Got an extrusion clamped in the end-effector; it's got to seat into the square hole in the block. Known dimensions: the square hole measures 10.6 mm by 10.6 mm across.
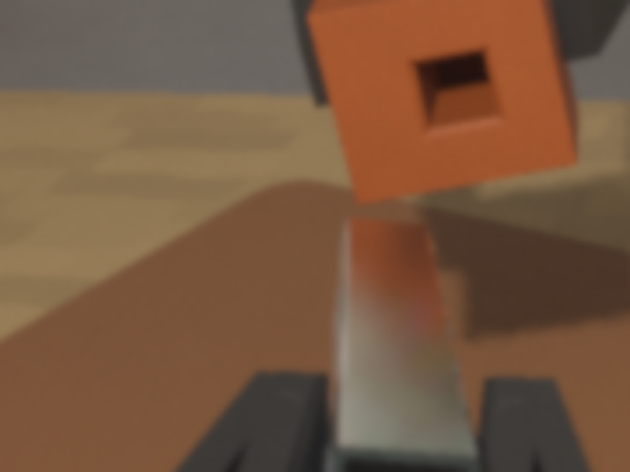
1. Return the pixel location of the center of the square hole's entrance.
(456, 92)
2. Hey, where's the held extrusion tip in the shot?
(382, 262)
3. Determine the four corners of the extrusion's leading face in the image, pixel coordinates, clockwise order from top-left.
(345, 216), (430, 225), (420, 307), (335, 300)
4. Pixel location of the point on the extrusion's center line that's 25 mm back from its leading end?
(385, 309)
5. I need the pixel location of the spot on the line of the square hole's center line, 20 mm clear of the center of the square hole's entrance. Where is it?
(445, 146)
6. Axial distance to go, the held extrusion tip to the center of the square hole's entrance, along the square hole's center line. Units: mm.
53 mm
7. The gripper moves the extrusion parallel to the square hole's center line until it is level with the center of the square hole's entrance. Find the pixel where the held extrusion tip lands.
(424, 98)
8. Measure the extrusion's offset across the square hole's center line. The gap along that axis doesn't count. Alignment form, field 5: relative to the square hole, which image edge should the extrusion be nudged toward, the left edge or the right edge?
Right edge
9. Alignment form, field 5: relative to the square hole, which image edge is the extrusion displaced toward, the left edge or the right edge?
Left edge
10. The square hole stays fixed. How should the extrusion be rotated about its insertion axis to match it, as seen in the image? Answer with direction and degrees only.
counterclockwise 19.3 degrees
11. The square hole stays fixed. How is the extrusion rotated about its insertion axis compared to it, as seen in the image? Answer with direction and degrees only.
clockwise 19.3 degrees
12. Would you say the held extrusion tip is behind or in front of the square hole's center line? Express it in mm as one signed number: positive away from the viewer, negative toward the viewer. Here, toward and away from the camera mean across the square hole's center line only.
+2
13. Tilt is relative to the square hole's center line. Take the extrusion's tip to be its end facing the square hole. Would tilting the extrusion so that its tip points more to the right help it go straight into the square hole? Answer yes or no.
yes
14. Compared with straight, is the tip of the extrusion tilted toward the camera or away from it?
The tip is tilted 17.0° away from the camera.
